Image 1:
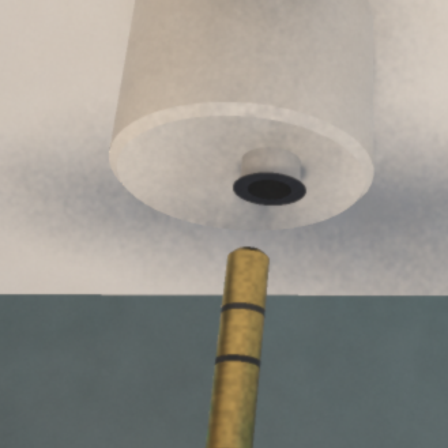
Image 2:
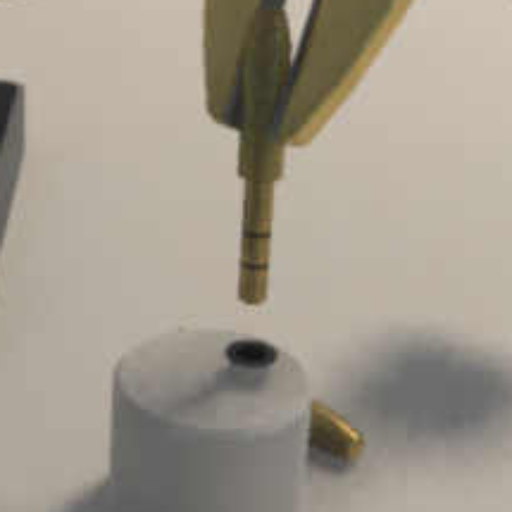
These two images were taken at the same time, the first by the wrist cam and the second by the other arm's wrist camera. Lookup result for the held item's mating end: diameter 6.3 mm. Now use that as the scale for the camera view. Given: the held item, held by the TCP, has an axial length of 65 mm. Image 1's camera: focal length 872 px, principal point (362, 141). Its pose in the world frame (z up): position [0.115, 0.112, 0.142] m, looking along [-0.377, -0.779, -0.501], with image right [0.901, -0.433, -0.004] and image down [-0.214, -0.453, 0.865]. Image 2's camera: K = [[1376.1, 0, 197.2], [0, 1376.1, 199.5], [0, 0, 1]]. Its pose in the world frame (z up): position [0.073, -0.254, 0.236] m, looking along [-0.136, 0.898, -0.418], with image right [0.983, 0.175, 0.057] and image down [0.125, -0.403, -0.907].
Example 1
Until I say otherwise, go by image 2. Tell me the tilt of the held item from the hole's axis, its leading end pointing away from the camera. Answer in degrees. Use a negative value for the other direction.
-1
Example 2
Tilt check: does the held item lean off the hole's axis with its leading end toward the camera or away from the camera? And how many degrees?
toward, 1°
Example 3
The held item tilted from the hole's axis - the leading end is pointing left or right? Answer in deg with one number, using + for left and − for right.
-1
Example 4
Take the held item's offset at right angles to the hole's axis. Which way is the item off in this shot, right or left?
It's off to the left.
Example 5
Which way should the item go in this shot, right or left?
It should go right.
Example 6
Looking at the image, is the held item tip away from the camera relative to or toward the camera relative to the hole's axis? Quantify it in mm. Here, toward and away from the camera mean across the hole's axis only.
away, 2.9 mm
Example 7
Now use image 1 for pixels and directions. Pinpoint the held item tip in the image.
(249, 252)
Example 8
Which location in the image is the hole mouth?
(269, 189)
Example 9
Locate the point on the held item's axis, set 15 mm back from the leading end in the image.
(239, 350)
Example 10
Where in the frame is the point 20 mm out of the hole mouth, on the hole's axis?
(261, 310)
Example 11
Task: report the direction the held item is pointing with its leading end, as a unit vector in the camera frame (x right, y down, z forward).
[0.03, -0.86, 0.51]
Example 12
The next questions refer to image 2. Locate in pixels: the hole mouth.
(251, 353)
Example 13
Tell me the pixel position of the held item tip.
(252, 300)
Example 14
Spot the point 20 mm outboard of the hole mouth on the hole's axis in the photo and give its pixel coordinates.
(258, 273)
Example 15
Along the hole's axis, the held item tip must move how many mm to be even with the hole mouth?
11.7 mm
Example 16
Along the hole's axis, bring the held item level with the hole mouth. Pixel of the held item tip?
(248, 346)
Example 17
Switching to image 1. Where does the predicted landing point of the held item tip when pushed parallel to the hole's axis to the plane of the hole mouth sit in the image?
(254, 183)
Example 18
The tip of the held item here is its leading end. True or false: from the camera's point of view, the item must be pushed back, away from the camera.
True
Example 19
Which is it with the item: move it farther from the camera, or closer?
Move it farther from the camera, 1.8 mm.
